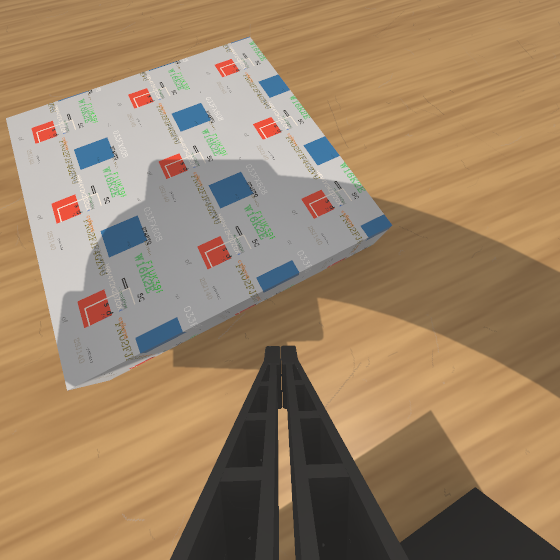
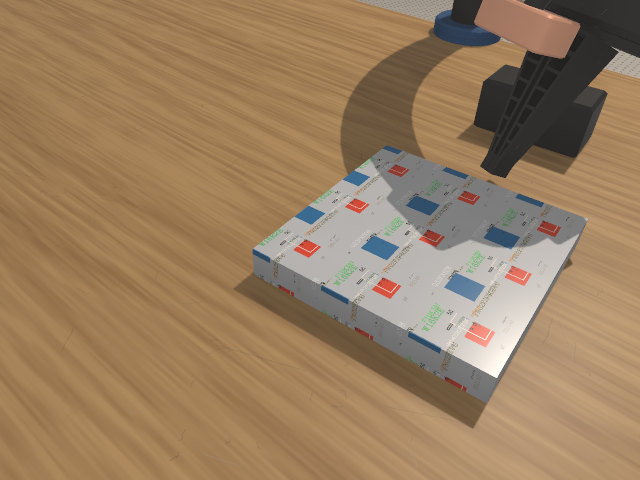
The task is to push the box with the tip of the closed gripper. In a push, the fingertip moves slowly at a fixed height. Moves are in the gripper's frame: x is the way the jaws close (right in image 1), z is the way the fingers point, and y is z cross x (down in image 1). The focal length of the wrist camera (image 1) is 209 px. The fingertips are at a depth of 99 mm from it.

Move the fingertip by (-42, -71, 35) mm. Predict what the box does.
It slides along with almost no turn.

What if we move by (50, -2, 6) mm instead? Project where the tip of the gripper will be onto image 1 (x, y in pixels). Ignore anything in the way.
(380, 352)

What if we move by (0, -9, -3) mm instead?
(280, 351)
